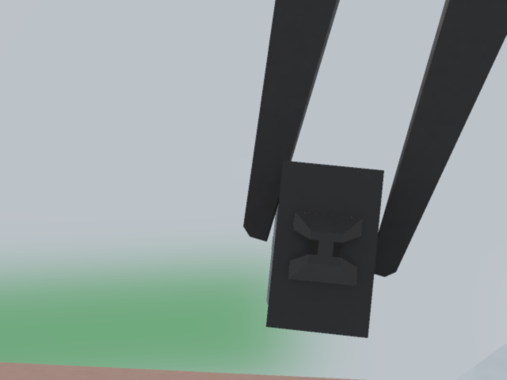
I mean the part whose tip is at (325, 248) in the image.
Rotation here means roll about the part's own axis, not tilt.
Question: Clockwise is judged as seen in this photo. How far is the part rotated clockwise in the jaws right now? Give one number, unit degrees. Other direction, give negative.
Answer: -10.7
